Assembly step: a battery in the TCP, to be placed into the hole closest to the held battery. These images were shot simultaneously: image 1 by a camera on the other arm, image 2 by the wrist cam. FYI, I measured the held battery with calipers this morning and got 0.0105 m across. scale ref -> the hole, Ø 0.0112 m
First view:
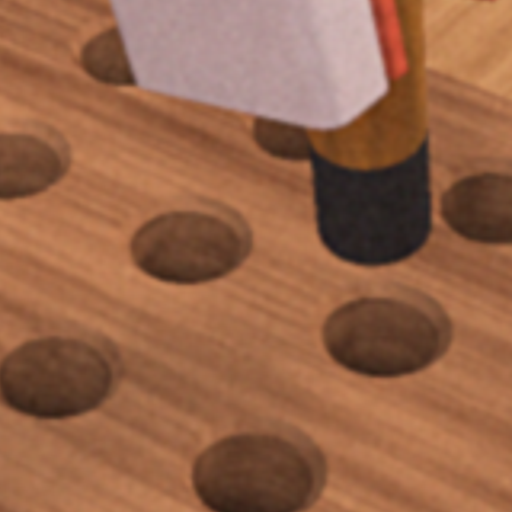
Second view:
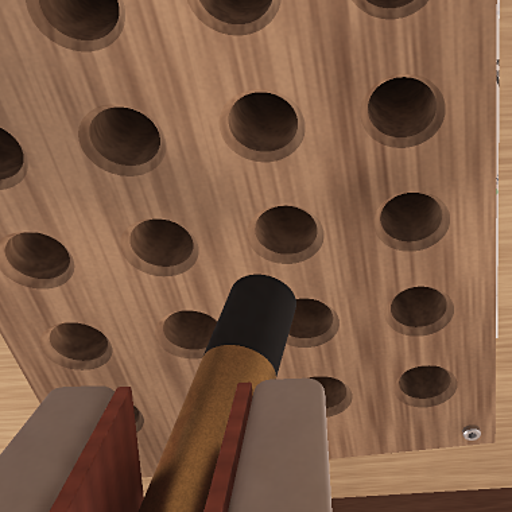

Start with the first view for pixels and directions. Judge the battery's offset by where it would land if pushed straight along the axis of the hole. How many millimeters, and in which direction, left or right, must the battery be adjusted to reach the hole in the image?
1.3 mm, right
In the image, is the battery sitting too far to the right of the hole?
No
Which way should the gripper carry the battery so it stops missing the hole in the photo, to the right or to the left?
It should carry it to the right.
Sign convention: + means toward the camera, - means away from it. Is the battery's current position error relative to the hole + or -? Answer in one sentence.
The error is +.
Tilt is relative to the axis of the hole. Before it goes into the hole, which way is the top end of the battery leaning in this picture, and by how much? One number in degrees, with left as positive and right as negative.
5°
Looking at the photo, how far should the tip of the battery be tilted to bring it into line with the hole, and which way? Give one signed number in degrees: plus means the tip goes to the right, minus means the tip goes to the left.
-5°
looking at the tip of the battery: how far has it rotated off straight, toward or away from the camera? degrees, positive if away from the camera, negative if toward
+7°
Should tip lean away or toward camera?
toward
